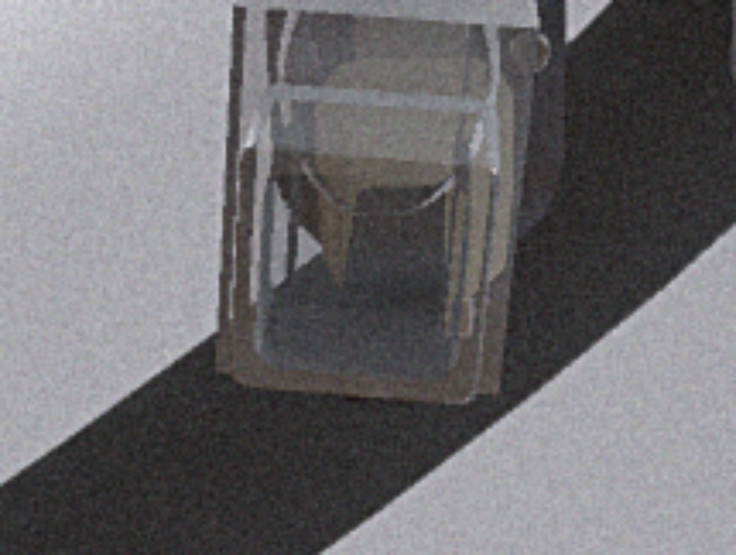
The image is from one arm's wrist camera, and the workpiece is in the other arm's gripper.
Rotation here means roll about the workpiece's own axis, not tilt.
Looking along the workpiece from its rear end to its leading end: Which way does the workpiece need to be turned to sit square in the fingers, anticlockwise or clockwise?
Clockwise
